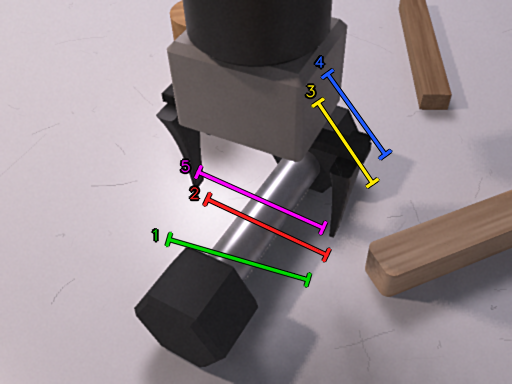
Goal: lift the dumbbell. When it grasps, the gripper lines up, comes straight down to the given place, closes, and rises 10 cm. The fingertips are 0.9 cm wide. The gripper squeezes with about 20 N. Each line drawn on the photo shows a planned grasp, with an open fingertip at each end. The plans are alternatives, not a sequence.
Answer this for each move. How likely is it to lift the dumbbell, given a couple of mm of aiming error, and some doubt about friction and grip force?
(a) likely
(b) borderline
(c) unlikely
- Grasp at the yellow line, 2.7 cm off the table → c
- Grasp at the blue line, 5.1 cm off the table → c
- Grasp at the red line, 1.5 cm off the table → a
